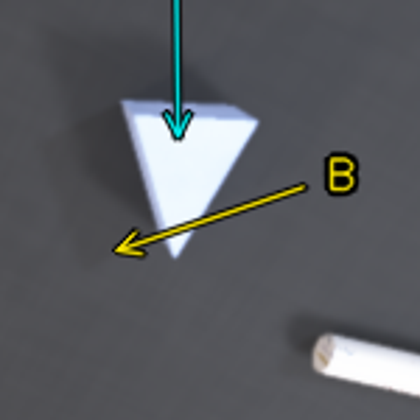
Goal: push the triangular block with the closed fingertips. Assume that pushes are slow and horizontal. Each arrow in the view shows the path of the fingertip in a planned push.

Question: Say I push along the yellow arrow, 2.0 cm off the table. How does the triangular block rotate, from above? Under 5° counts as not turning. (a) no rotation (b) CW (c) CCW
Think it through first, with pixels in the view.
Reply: The push goes from (303, 187) to (117, 250).
In the view, it goes mostly left.
The center of mass is at (179, 157). Projected to the push's height, it's at (182, 161).
The push's line passes below the center of mass.
Pushing left, below the center of mass, turns it clockwise.
Answer: b
